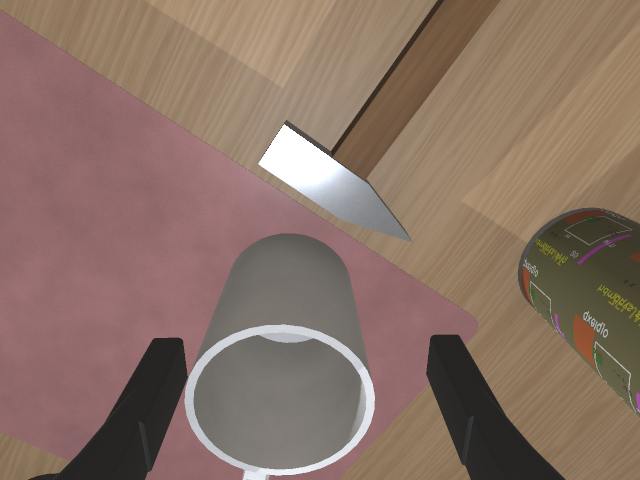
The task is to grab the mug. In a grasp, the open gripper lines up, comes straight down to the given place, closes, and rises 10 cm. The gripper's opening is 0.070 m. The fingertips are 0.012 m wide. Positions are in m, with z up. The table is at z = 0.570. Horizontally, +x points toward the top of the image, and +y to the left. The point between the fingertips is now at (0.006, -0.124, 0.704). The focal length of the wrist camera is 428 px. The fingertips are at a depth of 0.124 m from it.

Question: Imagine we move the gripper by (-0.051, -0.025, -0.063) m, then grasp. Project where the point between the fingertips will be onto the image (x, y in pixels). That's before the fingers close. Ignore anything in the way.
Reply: (362, 364)

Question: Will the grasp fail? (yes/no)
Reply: no

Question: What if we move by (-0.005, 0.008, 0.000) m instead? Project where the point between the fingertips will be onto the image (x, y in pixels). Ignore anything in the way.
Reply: (281, 372)

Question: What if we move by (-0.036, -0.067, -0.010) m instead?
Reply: (502, 422)
